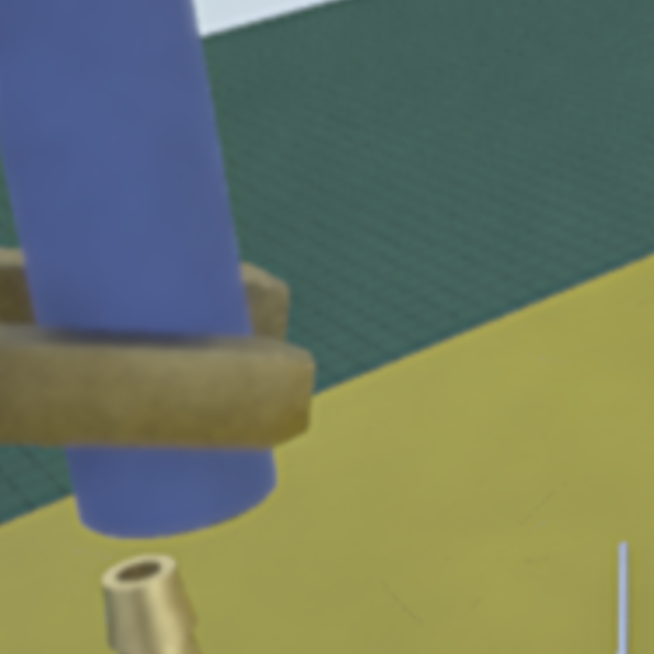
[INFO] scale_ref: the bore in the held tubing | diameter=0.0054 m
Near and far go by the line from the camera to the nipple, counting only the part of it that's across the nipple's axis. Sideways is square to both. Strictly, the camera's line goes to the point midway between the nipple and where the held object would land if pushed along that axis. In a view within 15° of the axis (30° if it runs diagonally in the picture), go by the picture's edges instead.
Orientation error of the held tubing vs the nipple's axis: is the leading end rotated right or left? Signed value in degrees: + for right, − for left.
-2
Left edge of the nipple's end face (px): (102, 581)
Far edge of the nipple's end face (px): (136, 558)
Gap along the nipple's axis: 4.8 mm
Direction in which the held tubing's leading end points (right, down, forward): [0.09, 0.95, 0.30]
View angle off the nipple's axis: 66 deg
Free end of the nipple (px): (138, 572)
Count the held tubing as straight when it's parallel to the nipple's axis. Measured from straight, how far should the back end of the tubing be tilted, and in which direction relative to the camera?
2°, toward the camera
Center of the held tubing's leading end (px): (180, 500)
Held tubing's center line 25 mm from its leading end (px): (89, 30)
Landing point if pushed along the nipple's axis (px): (199, 580)
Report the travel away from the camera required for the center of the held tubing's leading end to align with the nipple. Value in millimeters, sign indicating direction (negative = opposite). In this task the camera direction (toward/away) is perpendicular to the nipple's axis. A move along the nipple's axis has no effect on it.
3.0
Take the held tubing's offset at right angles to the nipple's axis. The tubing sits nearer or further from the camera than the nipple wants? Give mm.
Nearer, 3.0 mm.
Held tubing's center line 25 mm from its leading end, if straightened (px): (72, 34)
